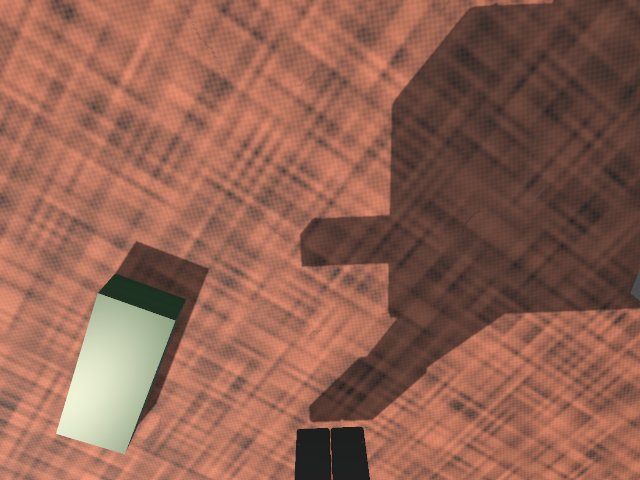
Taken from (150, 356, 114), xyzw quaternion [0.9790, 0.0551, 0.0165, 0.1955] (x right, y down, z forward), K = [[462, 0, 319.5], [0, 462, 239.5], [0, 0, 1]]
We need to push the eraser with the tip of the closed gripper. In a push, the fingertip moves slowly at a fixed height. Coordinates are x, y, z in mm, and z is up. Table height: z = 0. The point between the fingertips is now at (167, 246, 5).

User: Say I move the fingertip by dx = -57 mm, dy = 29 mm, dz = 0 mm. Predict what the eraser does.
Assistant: It slides, and turns counterclockwise by about 30° (seen from above).

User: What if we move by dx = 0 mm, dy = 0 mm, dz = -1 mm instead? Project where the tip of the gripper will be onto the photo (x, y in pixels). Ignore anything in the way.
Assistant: (330, 432)
